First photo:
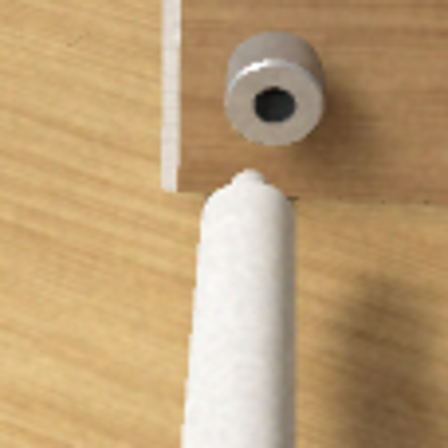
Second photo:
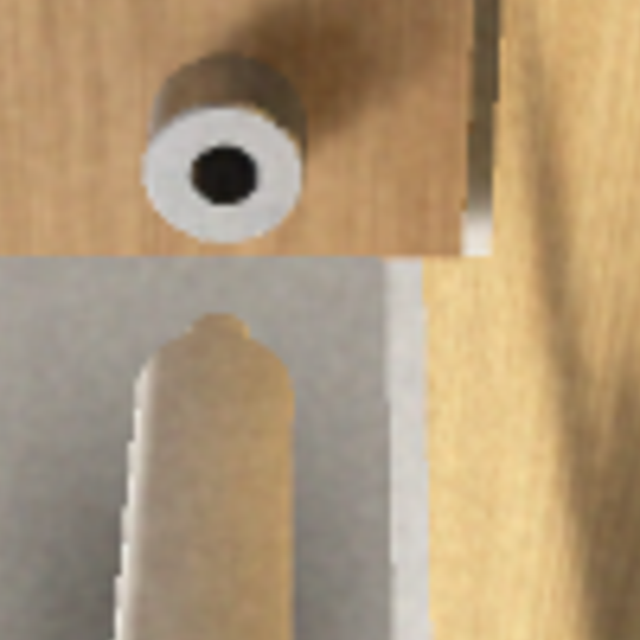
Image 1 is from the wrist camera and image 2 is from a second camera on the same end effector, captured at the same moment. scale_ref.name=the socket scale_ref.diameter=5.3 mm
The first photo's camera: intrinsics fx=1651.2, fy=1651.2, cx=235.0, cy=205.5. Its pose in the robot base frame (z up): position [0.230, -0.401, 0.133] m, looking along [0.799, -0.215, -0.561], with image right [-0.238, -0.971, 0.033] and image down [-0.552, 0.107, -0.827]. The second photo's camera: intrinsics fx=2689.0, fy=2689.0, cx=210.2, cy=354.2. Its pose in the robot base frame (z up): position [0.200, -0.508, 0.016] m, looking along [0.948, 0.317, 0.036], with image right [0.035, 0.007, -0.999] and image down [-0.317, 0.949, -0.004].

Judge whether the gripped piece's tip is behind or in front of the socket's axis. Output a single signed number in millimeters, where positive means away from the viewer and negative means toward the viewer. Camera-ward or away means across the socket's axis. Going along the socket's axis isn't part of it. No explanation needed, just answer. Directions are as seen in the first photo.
0.0
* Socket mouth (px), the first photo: (274, 105)
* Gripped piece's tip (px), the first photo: (250, 186)
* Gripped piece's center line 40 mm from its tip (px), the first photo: (241, 404)
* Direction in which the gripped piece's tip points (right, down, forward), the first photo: [0.03, -0.56, 0.83]
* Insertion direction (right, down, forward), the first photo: [0.03, -0.56, 0.83]
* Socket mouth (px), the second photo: (225, 175)
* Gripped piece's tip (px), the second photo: (218, 337)
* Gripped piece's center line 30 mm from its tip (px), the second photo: (204, 592)
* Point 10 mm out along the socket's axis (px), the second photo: (221, 241)
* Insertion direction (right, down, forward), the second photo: [0.03, -0.56, 0.83]
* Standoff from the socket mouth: 19.5 mm
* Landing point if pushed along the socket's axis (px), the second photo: (225, 203)
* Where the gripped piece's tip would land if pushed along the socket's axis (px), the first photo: (254, 104)
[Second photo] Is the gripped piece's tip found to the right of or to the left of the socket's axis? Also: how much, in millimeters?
Right, 0.2 mm
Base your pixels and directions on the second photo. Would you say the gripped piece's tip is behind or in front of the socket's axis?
Behind
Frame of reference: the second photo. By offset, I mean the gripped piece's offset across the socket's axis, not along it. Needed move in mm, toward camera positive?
2.6 mm
